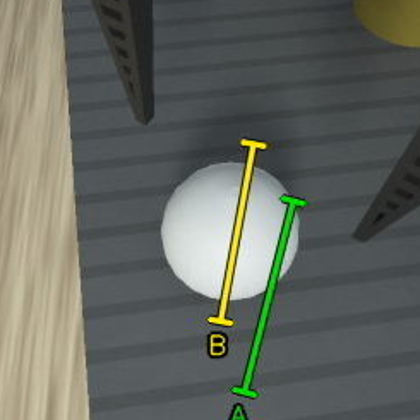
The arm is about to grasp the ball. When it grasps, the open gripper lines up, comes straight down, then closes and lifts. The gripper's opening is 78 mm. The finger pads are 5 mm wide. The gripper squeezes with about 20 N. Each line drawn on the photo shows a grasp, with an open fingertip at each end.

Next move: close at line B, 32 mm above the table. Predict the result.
It's held firmly, and lifts cleanly.
